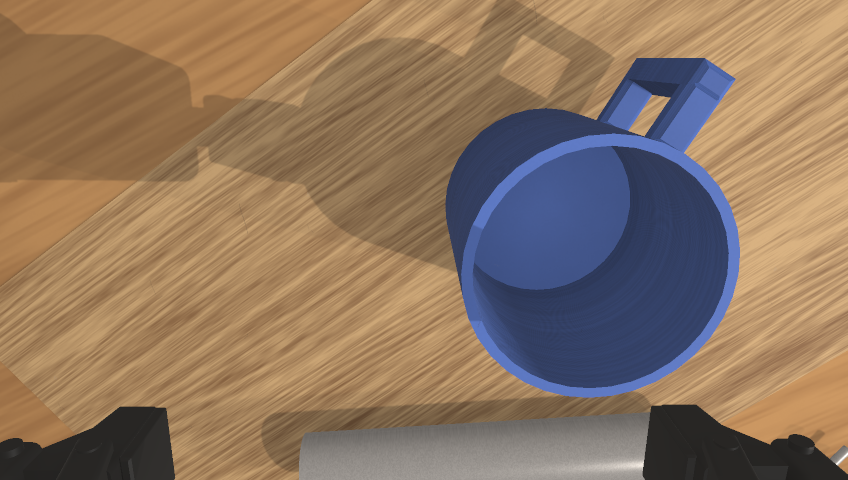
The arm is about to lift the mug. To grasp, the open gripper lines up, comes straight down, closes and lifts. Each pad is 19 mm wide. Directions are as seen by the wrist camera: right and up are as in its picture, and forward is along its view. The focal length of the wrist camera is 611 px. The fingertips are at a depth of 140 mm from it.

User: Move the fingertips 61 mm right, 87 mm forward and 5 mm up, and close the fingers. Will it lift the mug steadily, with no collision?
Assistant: No

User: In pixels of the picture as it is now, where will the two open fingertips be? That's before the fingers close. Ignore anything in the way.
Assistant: [432, 351] and [723, 350]

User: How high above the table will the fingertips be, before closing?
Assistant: 64 mm
